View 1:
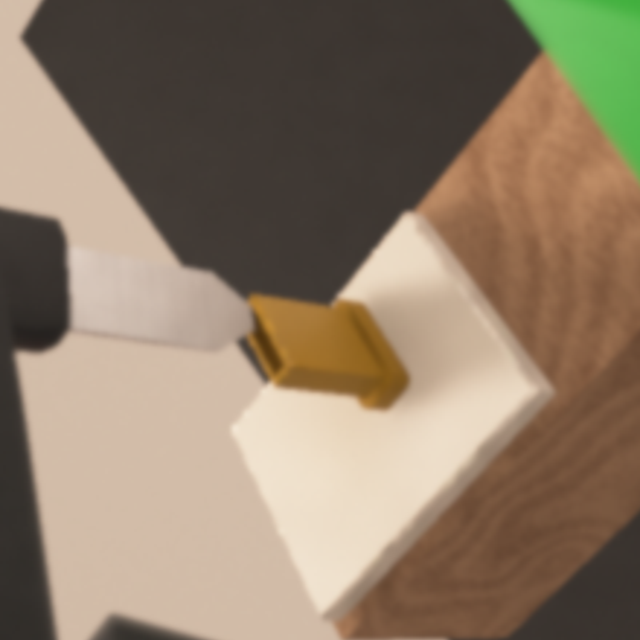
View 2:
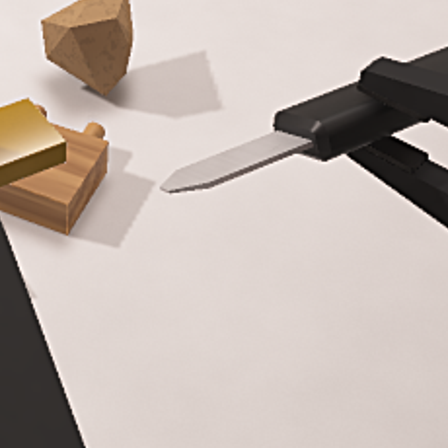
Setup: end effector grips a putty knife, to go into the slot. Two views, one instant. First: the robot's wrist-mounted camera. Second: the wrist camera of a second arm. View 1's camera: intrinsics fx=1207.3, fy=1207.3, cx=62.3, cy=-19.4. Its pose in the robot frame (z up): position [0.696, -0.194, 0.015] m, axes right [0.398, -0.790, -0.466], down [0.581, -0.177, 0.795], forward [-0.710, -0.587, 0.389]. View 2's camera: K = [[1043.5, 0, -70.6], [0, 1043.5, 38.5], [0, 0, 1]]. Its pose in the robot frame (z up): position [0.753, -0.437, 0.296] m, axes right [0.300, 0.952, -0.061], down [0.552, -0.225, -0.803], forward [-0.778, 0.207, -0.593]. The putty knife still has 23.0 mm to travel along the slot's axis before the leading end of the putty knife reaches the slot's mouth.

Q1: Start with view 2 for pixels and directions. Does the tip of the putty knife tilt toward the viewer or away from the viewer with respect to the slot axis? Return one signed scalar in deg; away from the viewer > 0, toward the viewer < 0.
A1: -1

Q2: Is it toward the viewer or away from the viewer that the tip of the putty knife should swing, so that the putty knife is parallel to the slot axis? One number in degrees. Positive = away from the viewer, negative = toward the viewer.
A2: 1

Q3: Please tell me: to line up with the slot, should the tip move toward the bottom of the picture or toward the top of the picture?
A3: Up

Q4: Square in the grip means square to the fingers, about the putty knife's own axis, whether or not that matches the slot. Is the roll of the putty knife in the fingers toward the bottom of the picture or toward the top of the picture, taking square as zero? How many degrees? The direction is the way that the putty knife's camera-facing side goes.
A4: Up, 26°

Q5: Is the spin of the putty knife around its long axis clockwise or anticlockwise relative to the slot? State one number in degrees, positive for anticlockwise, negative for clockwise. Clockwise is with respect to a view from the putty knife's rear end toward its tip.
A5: -26
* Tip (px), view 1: [250, 318]
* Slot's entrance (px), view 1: [262, 340]
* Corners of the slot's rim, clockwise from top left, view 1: [251, 304], [284, 364], [274, 377], [242, 316]
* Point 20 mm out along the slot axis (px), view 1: [178, 328]
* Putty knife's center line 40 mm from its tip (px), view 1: [46, 284]
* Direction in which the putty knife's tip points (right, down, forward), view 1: [0.83, 0.26, 0.49]
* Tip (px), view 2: [164, 190]
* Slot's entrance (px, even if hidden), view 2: [47, 128]
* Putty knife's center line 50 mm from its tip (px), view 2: [333, 123]
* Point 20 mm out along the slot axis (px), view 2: [123, 101]
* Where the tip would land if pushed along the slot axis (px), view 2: [78, 224]
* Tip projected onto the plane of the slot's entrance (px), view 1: [351, 333]
